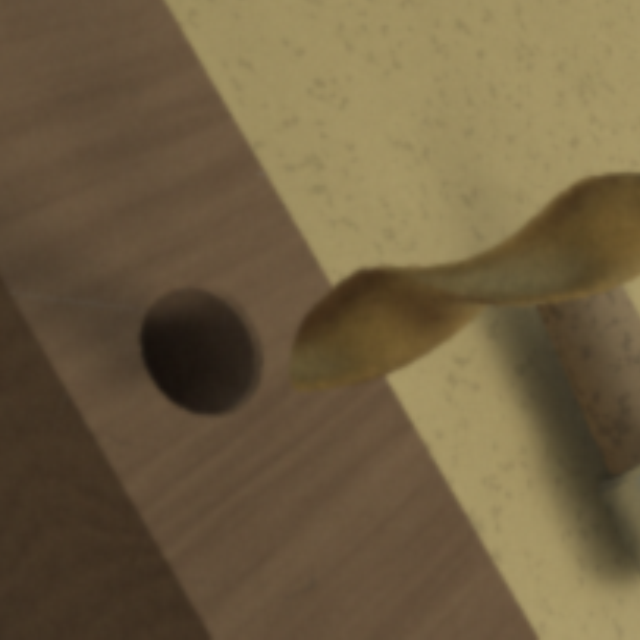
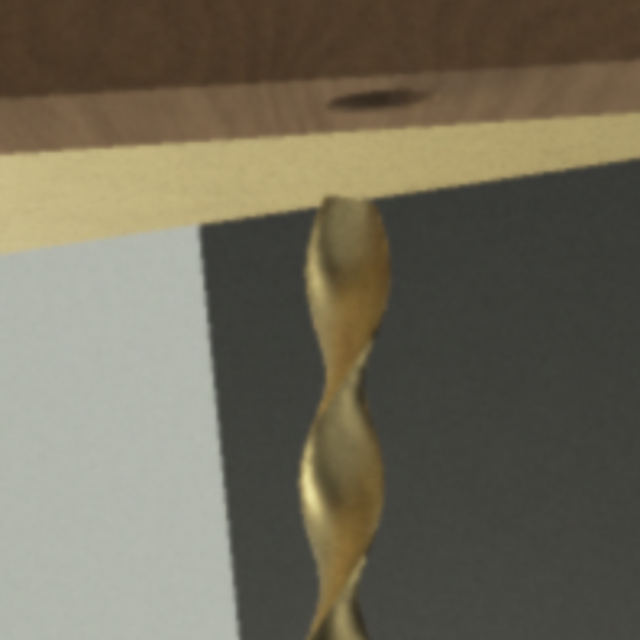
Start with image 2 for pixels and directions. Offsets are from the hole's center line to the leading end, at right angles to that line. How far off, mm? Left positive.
3.8 mm
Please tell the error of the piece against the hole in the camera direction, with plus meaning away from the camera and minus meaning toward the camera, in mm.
-0.8 mm
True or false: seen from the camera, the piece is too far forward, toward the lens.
True
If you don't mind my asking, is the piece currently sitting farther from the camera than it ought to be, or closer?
closer
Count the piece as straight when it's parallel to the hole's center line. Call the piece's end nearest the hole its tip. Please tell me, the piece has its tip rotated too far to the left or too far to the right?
Too far to the right.
